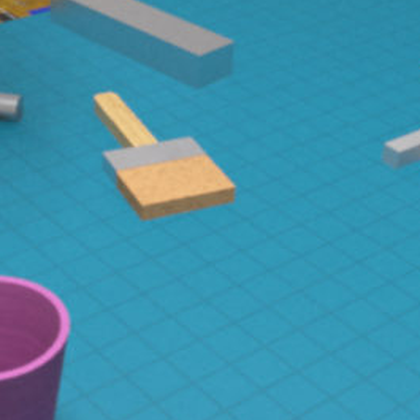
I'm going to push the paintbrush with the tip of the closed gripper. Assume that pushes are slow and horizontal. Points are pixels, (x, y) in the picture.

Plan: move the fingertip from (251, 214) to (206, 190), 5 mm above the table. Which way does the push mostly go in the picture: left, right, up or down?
left

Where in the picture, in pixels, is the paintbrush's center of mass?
(153, 160)

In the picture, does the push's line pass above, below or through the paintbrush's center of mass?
Through it

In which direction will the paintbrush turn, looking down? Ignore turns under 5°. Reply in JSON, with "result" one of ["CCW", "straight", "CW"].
{"result": "straight"}
